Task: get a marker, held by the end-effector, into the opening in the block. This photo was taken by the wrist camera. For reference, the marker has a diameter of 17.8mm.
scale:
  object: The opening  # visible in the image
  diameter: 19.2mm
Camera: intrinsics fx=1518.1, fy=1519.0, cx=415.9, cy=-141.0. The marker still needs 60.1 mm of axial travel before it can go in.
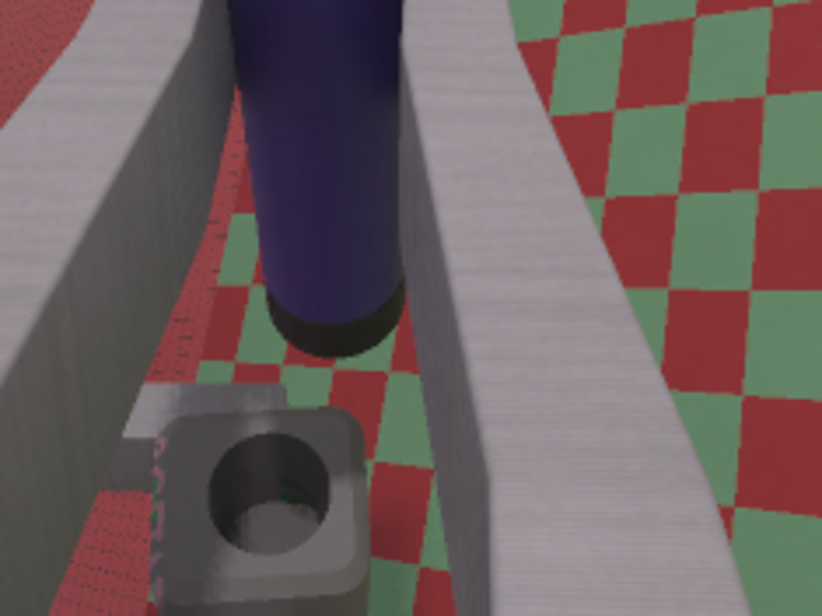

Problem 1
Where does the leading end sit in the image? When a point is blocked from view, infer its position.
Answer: (336, 296)
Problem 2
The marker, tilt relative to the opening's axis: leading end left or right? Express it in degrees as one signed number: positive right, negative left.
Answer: +2.0
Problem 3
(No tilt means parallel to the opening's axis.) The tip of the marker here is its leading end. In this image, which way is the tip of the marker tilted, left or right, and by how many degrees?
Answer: Right, 2.0 degrees
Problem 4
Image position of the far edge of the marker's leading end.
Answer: (333, 242)
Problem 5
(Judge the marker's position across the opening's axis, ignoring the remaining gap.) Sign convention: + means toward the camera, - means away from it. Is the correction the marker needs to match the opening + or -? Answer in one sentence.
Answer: The correction is -.
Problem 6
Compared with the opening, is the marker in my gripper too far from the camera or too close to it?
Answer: It's too close to the camera.
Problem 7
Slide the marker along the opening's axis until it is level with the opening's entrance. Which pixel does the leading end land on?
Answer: (336, 494)
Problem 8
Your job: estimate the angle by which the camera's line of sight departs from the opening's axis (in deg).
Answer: 23.0
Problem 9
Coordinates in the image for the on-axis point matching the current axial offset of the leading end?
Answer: (255, 294)
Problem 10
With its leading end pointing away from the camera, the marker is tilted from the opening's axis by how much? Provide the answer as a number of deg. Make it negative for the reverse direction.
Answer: +1.1
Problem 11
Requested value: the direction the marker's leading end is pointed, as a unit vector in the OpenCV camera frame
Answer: [-0.01, 0.70, 0.72]
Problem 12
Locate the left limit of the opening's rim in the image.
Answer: (207, 496)
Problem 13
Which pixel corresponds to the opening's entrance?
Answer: (269, 492)
